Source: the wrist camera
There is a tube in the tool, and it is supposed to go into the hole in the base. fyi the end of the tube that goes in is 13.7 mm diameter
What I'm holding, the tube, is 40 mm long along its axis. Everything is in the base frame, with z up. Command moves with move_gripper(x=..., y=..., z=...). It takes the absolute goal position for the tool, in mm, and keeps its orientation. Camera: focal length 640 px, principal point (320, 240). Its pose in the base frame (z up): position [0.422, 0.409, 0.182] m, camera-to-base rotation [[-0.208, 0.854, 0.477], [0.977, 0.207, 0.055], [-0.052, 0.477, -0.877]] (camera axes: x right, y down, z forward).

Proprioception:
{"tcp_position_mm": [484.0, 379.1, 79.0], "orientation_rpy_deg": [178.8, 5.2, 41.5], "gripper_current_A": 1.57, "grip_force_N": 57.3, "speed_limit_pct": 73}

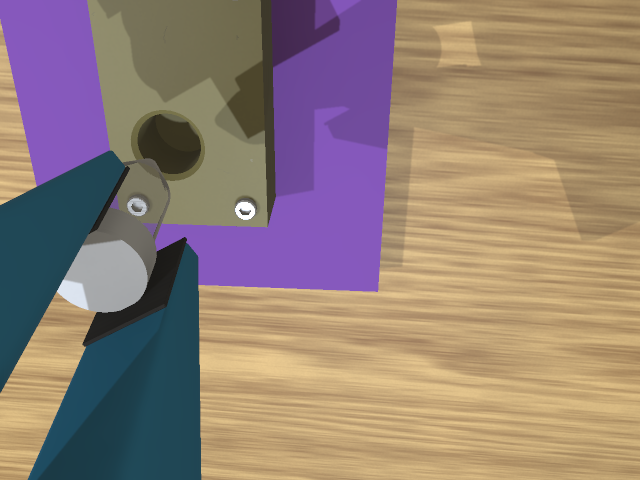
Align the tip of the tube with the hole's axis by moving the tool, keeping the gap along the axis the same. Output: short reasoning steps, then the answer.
Now at [484.0, 379.1, 79.0]
Move by [3.8, -1.1, 0.0]
x: 484.0 + 3.8 = 487.8
y: 379.1 - 1.1 = 378.0
z: 79.0 + 0.0 = 79.0
=> move_gripper(x=487.8, y=378.0, z=79.0)

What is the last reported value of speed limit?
73%
